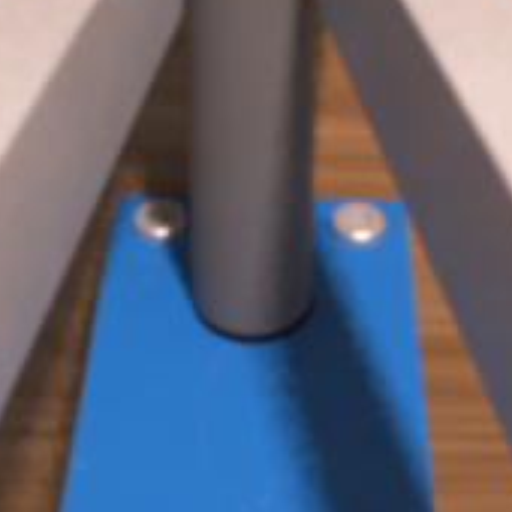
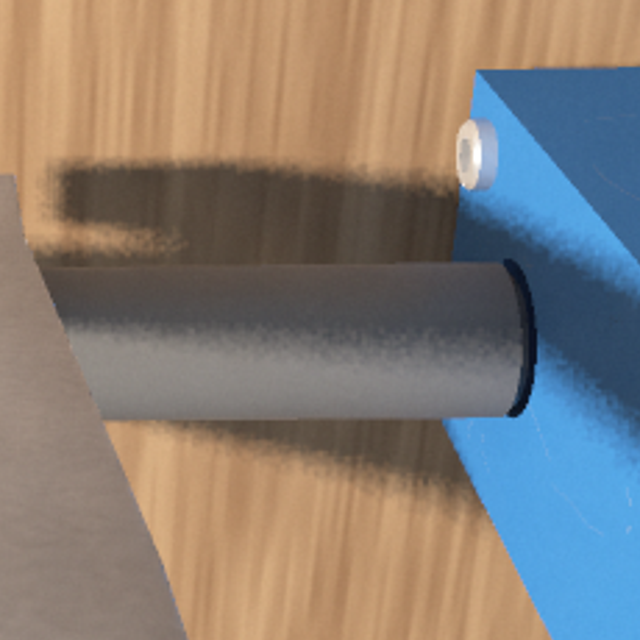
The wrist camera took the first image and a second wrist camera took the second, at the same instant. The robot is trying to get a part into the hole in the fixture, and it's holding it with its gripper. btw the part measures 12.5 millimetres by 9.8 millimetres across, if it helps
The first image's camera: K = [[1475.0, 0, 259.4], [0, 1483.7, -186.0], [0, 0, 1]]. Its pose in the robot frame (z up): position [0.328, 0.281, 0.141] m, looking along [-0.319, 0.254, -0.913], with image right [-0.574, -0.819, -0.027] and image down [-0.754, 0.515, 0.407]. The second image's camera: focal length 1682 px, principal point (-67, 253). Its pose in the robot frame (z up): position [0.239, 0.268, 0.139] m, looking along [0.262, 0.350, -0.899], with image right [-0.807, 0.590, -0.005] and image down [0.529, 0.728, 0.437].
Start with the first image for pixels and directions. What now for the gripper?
It's lined up and straight, so slide it straight in.
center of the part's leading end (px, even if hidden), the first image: (252, 298)
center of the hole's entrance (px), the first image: (253, 299)
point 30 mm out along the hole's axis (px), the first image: (252, 56)
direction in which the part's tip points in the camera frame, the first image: [0.00, 0.92, 0.40]
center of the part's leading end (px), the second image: (507, 339)
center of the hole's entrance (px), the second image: (509, 337)
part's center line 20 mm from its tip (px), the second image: (258, 342)
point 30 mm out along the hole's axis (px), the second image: (136, 343)
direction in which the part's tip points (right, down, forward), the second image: [1.00, -0.01, -0.02]
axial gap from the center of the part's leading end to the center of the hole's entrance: 0 mm
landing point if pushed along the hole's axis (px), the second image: (509, 339)
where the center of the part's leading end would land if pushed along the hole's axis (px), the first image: (252, 299)
